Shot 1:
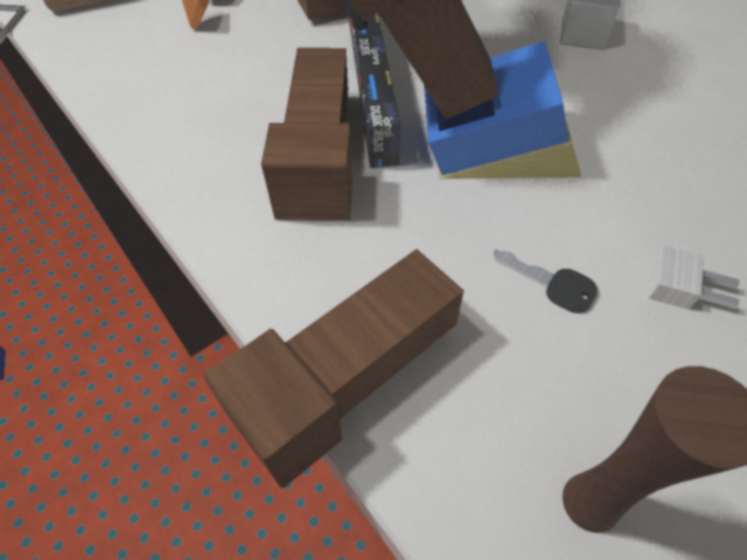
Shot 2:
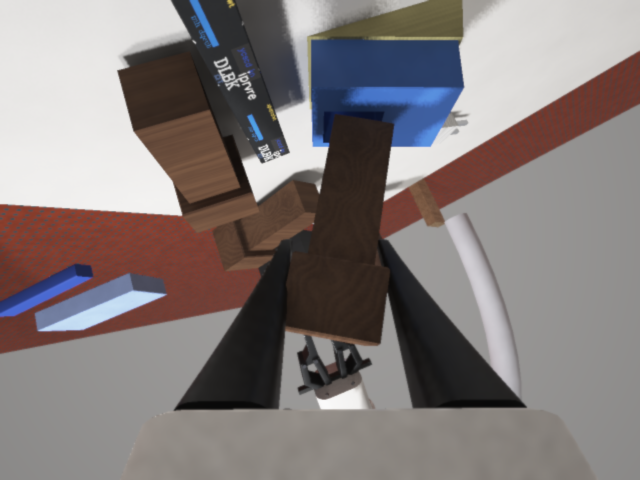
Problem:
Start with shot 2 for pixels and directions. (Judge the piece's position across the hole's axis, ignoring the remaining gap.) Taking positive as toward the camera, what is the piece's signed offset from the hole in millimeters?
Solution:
+3 mm
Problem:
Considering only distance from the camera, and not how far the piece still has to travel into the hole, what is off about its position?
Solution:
It is too close to the camera
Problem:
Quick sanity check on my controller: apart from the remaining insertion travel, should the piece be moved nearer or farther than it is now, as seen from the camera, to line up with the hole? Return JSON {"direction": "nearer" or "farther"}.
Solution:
{"direction": "farther"}
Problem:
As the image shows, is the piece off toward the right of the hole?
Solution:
Yes
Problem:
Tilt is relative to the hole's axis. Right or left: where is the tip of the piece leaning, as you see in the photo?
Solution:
right
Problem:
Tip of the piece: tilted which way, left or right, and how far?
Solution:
10.3° to the right
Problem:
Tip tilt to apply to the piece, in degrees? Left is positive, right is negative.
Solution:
+10.3°
